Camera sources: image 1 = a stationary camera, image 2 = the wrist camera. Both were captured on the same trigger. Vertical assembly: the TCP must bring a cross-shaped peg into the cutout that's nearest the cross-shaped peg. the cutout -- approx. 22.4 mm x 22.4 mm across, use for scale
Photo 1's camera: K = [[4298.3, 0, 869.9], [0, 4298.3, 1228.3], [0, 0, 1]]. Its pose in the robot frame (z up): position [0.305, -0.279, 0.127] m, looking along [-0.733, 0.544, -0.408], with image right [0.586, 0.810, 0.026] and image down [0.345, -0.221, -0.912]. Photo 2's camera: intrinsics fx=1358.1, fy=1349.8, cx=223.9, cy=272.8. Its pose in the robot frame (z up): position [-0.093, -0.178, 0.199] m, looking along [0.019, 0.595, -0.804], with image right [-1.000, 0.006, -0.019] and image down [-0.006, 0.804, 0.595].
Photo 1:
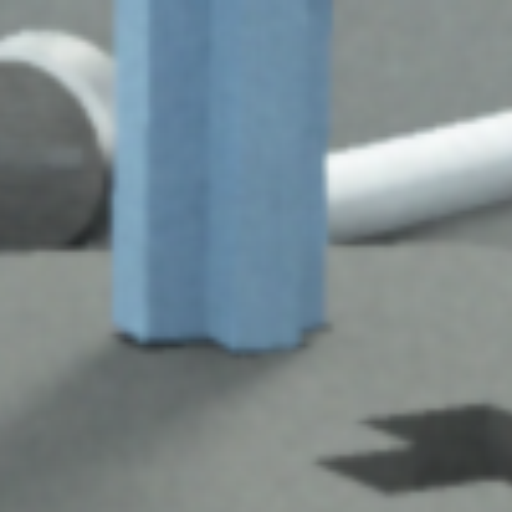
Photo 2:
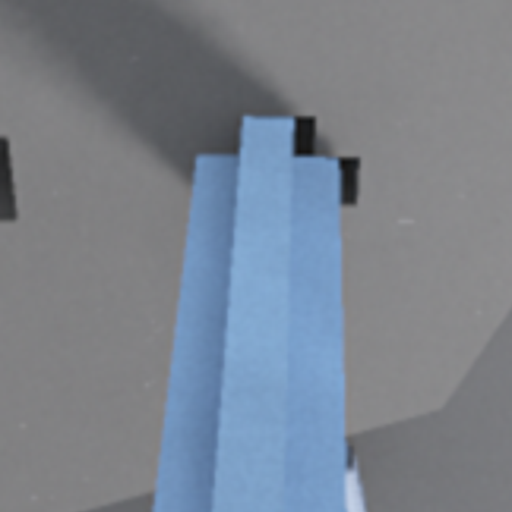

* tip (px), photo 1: (219, 332)
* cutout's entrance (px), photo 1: (223, 331)
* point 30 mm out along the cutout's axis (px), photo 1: (212, 38)
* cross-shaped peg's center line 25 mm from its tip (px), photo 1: (223, 88)
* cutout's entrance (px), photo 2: (284, 181)
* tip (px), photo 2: (267, 173)
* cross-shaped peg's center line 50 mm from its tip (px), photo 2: (256, 407)
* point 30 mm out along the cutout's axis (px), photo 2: (287, 302)
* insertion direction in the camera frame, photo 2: [0.02, -0.59, 0.80]
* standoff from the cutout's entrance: 0.6 mm
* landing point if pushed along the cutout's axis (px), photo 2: (267, 171)
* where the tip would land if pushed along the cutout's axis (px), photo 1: (219, 338)
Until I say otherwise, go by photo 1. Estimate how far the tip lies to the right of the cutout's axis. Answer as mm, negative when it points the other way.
-0.4
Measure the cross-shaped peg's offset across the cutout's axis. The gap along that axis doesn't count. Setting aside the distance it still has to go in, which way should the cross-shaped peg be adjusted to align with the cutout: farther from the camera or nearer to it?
Farther
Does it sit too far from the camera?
No.
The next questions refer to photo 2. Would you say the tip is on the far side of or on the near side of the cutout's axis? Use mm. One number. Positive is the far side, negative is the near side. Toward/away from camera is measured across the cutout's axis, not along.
-1.8
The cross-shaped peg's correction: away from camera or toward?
Away from the camera.
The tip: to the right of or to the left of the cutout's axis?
left
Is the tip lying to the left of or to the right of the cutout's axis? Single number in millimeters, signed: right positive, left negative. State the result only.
-2.4
